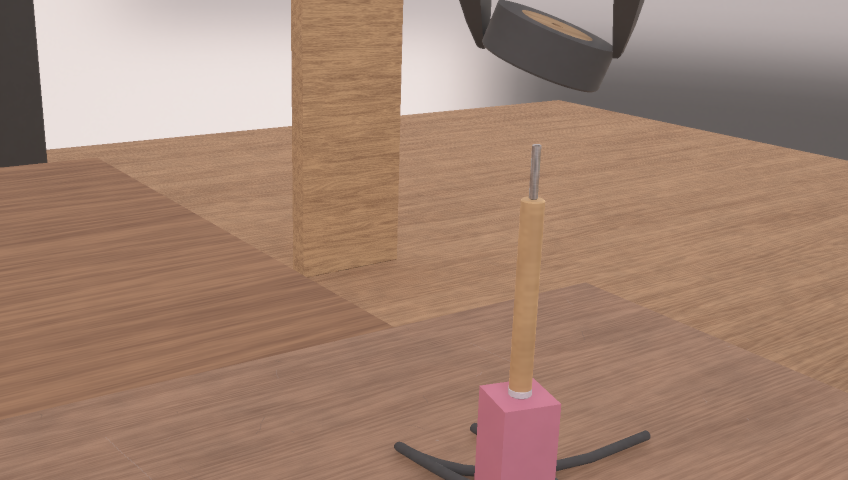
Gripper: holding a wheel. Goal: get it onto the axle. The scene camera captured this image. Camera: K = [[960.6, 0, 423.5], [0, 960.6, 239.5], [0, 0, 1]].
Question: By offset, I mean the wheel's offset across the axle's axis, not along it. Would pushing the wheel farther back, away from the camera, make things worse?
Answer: Yes
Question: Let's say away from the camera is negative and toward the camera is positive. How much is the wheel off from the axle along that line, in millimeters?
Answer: -5.0 mm
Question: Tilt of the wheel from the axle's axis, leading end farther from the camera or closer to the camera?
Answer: farther
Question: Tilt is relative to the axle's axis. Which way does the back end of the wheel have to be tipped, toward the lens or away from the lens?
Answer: Away from the lens
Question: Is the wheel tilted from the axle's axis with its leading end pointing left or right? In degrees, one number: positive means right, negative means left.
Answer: -19.6
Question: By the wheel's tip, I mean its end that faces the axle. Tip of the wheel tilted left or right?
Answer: Left
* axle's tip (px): (536, 144)
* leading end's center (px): (539, 66)
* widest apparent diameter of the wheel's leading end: 126 px
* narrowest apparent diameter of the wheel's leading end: 21 px
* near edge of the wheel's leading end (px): (537, 77)
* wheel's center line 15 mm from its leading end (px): (555, 28)
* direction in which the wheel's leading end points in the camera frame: [-0.36, 0.86, 0.36]
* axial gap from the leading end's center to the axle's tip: 28.8 mm
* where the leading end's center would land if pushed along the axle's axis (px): (534, 141)
